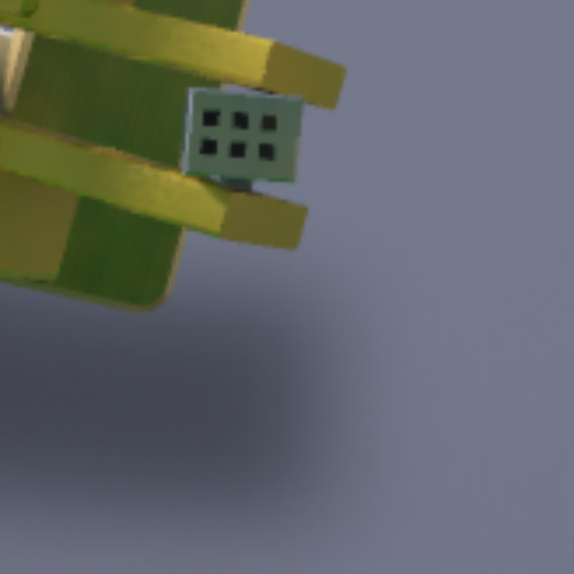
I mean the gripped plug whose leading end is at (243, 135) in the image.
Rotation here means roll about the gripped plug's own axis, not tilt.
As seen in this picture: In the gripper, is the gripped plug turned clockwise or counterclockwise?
counterclockwise

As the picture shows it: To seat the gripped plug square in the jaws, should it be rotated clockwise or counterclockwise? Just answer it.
clockwise

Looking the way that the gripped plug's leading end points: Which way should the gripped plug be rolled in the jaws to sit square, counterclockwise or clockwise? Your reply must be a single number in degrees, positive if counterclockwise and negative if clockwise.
10
